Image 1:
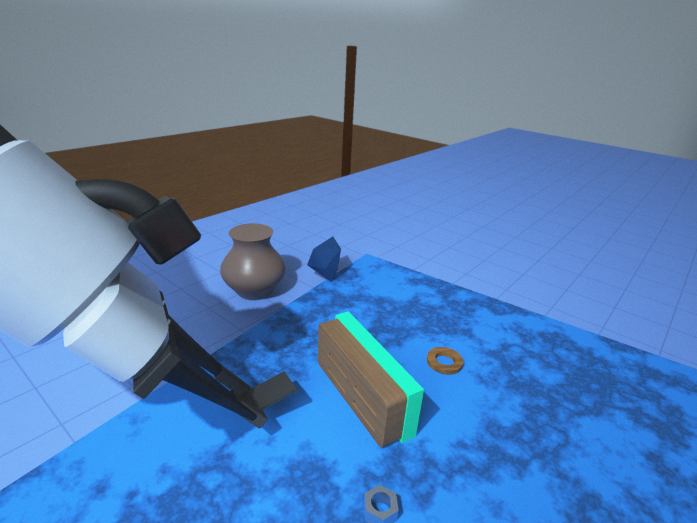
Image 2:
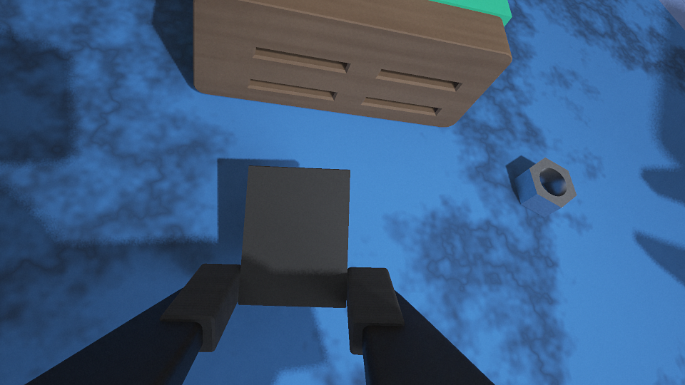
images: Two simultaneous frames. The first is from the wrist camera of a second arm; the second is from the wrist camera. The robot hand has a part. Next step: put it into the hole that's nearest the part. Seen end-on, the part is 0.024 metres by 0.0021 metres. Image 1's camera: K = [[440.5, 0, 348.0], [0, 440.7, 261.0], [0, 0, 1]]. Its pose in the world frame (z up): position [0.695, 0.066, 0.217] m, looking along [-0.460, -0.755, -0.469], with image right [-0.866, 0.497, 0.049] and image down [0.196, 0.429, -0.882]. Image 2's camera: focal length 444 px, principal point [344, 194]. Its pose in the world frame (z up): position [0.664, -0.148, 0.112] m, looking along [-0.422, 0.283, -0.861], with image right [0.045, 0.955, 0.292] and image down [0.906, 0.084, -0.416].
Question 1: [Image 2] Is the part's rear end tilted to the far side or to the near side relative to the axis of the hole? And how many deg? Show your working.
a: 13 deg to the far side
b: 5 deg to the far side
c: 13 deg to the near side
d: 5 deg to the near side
If it were straight, the part would be seen about 62° from end-on
It's seen about 75° from end-on
Its rear end leans 75 - 62 = 13° to the far side, so its leading end points to the near side
So: a

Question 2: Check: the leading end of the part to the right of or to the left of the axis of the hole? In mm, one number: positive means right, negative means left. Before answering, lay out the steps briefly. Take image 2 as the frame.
Leading end at [299, 168], hole at [302, 60]
Gap along the axis ≈ 32.4 mm
Pushed straight in, it lands at [299, 62]
Its miss has a component of 2.8 px left
Scale that way ≈ 3.74 px/mm
Offset = 2.8 / 3.74 = 0.7 mm
So: -0.7

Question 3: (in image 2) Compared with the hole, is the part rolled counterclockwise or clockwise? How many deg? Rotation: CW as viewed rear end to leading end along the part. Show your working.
Across its leading end, its midline runs from [249, 166] to [350, 170]
Matched to the hole, that would run from [248, 162] to [347, 173]
So it's rolled about 15° counterclockwise
So: counterclockwise, 15 deg

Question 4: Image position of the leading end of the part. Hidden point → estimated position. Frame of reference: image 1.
[290, 380]

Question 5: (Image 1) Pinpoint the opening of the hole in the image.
[336, 364]

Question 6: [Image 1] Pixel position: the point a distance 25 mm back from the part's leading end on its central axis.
[253, 400]

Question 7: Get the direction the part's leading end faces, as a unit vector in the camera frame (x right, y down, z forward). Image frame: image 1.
[0.85, -0.40, 0.33]

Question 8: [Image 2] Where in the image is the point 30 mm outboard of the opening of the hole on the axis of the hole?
[303, 158]

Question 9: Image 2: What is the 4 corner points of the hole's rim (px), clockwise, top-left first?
[256, 48], [348, 64], [344, 71], [254, 56]

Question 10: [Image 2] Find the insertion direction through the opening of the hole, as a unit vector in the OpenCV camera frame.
[-0.05, -0.91, 0.42]

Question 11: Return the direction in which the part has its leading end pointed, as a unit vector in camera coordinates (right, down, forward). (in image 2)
[0.03, -0.98, 0.20]

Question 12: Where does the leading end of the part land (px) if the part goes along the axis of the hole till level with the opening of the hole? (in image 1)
[336, 364]
